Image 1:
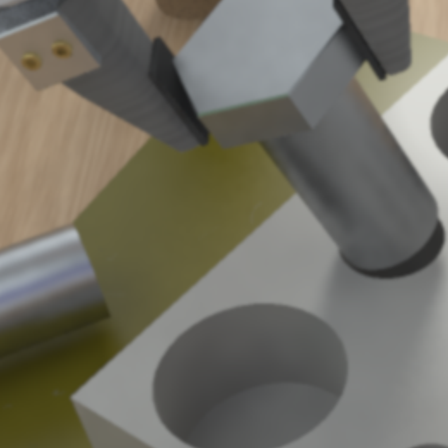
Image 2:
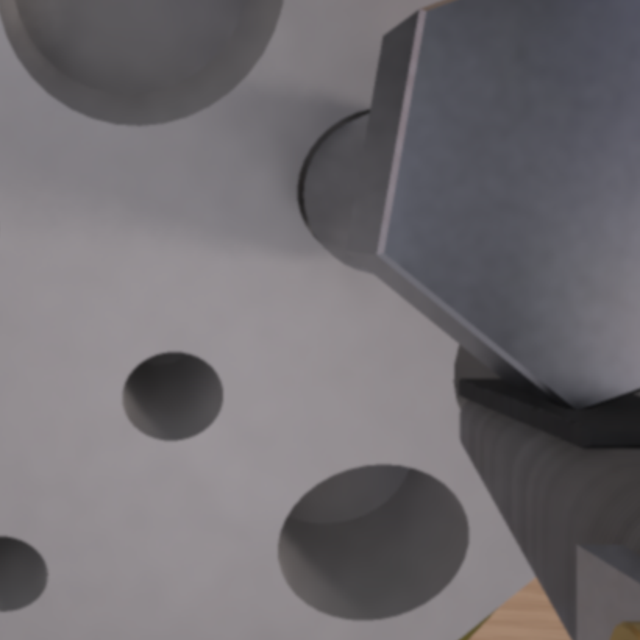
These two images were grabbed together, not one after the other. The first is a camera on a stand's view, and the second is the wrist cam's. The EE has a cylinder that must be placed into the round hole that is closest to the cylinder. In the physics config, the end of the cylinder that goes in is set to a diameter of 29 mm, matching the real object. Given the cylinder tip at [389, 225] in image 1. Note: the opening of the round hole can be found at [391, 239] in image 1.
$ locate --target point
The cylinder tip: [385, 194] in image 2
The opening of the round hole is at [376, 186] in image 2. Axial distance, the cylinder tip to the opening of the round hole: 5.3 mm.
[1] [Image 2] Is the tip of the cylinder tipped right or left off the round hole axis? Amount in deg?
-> Right, 3 degrees
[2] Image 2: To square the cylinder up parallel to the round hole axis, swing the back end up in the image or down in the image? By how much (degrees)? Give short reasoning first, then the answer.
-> Tip at [385, 194]
50 mm back along its center line: [513, 179]
If it were straight, that would be at [520, 309]
The difference has a component of 124.2 px up in the image
At about 7.82 px/mm, that's 124.2 / 7.82 = 15.9 mm
Its back end leans asin(15.9 / 50) = 19° that way, so its tip points down in the image
=> Down, 19 degrees
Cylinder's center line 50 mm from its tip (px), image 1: [301, 102]
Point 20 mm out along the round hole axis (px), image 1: [382, 186]
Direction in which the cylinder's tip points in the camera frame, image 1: [0.35, 0.54, 0.76]
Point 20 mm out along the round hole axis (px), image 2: [416, 219]
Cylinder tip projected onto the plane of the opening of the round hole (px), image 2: [376, 186]
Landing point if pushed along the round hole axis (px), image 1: [391, 239]
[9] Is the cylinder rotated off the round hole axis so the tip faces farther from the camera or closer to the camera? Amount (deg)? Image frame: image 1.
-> 0 degrees
